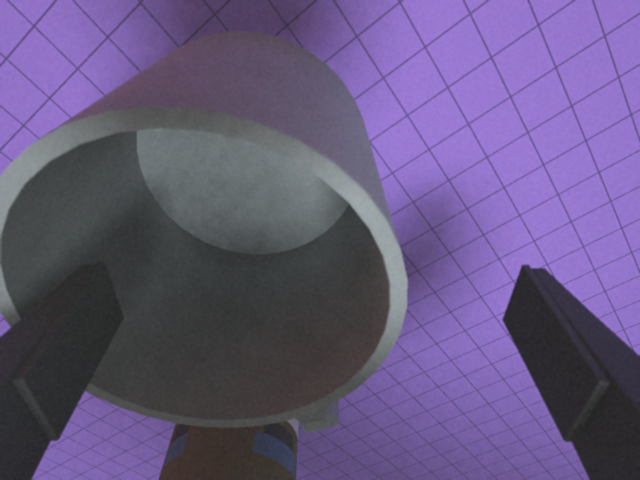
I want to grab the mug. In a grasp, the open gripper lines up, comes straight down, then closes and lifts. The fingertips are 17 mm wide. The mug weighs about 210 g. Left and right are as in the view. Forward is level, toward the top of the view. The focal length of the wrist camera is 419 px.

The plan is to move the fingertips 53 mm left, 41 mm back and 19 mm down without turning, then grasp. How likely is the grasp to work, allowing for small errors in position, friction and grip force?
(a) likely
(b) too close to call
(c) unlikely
c

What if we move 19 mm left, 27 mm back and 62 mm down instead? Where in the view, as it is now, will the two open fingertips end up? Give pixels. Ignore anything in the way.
(149, 238) and (386, 240)

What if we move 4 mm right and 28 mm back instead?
(156, 368) and (497, 369)
